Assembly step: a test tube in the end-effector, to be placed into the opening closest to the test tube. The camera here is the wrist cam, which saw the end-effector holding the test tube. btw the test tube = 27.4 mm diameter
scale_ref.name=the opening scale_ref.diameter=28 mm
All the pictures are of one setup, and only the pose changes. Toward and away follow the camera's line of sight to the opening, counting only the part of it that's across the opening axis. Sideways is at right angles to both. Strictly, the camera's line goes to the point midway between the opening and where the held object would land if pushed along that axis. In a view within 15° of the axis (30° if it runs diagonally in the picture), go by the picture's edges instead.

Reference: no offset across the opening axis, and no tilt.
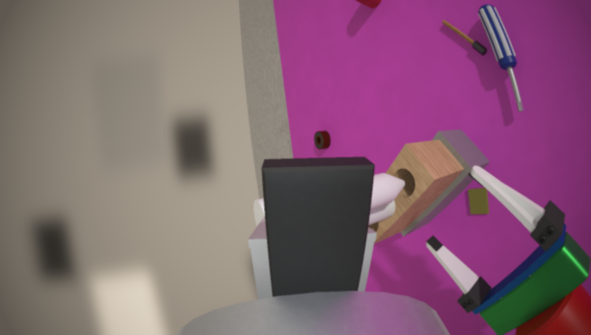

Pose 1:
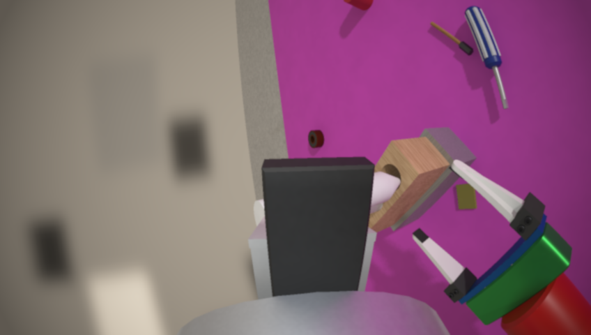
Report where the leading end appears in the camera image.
(397, 181)
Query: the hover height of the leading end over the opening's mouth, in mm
1.9 mm

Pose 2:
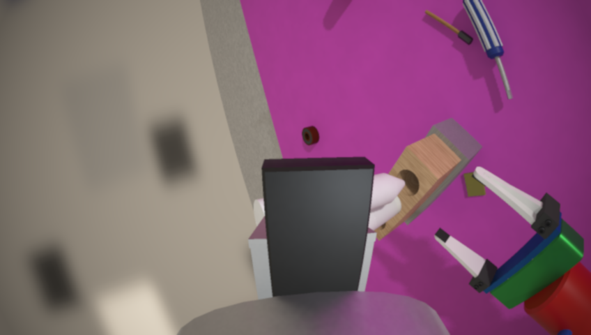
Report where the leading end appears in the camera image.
(402, 183)
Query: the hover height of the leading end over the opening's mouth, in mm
13.5 mm

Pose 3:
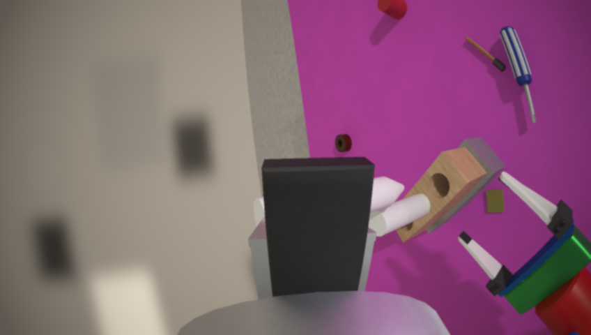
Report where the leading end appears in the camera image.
(401, 187)
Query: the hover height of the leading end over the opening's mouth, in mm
55.9 mm

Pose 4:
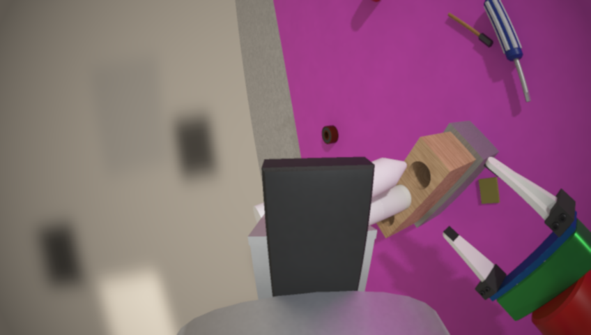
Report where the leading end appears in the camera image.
(404, 164)
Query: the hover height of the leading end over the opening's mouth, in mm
18.9 mm

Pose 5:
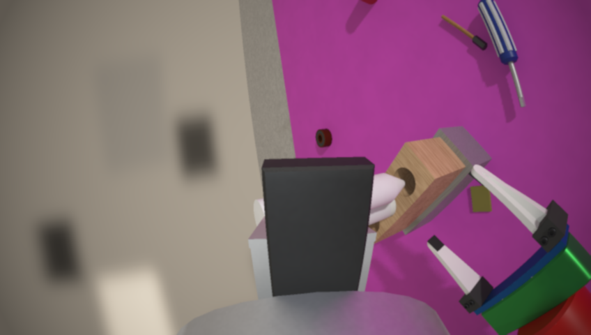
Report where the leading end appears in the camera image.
(402, 183)
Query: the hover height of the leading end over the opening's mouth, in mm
0.2 mm

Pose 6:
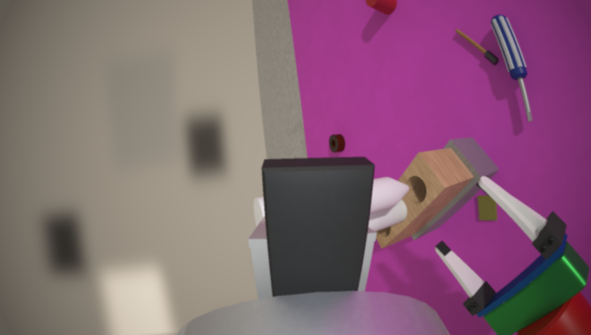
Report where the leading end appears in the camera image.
(406, 188)
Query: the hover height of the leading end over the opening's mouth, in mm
18.6 mm

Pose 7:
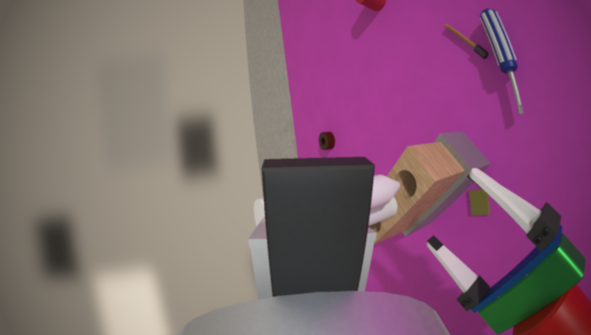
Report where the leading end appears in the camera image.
(397, 185)
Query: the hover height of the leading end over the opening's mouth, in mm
8.9 mm
